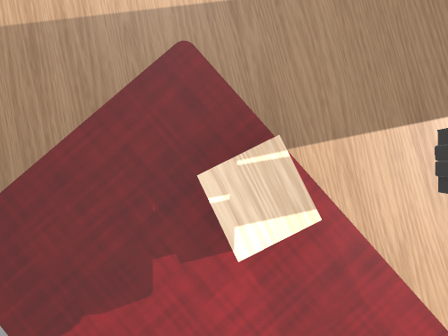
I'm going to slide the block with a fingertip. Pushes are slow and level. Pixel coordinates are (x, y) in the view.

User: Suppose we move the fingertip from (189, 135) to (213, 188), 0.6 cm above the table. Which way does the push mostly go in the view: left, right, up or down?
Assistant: down

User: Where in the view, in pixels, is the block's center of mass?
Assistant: (259, 195)

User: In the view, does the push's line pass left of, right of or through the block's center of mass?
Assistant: Left of it

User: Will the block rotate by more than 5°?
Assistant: Yes.
